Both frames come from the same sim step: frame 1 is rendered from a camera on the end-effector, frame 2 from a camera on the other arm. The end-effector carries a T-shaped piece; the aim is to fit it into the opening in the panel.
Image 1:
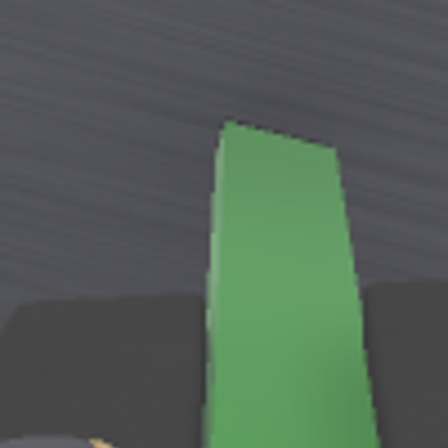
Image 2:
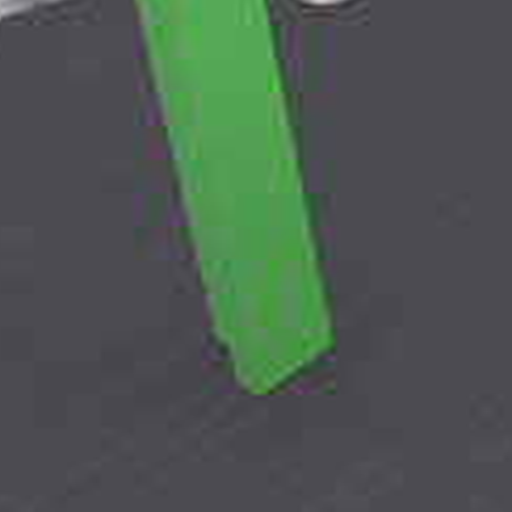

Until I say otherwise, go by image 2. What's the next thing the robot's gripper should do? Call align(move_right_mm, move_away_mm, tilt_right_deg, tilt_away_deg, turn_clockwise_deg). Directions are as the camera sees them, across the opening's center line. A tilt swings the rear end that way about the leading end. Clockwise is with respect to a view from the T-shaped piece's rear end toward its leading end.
align(0.0, 0.0, 0, 0, 0)
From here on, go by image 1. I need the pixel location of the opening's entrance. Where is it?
(266, 187)
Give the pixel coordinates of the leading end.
(265, 188)
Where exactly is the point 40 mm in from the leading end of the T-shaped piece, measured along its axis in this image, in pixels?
(271, 383)
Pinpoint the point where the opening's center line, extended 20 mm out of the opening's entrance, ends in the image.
(268, 270)
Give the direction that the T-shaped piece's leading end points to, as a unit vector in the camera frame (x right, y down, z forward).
[-0.06, -0.20, 0.98]
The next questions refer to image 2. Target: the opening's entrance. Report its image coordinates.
(263, 352)
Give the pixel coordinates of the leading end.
(263, 350)
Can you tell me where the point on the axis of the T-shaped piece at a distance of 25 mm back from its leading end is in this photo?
(200, 71)
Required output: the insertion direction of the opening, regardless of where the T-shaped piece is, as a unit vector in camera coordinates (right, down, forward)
[0.03, 0.71, 0.70]
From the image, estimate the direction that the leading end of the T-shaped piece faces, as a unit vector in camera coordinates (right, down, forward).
[0.03, 0.71, 0.70]
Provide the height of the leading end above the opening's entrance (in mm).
0 mm
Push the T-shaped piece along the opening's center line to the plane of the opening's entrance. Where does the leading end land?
(263, 351)
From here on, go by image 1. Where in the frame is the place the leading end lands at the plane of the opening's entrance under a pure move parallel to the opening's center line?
(265, 188)
